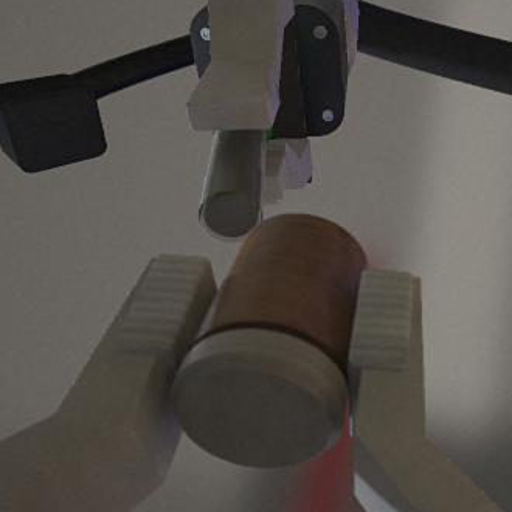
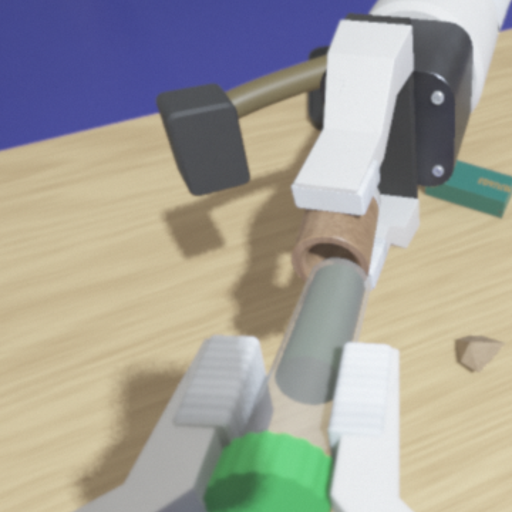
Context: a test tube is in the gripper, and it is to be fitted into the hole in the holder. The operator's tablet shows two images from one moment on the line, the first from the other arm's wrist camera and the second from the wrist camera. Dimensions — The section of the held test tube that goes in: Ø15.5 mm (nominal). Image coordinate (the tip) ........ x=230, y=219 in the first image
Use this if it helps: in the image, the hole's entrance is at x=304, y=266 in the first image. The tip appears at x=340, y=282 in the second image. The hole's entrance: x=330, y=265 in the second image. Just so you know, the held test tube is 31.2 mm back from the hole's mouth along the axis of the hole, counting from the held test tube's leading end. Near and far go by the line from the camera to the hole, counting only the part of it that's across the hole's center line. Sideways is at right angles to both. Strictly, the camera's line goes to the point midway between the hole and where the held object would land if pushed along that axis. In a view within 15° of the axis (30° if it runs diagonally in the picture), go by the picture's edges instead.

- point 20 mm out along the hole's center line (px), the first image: x=322, y=212
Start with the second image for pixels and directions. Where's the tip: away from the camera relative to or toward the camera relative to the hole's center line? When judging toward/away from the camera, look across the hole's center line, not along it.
toward
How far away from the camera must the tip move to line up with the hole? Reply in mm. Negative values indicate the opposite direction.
27.1
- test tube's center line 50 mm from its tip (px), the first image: x=241, y=134
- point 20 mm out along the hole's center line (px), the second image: x=319, y=312
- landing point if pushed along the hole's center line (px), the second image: x=356, y=204
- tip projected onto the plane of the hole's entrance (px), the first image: x=185, y=301
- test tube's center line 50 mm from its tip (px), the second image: x=289, y=439
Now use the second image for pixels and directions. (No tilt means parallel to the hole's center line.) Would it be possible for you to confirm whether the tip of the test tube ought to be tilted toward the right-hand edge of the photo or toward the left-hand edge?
It ought to be tilted toward the left-hand edge.
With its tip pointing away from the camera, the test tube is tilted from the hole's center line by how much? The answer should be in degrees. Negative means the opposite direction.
12.4
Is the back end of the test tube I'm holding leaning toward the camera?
Yes.
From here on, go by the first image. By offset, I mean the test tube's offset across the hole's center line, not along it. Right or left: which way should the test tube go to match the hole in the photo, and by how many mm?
Right, 18.5 mm
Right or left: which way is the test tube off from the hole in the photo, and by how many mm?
Left, 18.5 mm
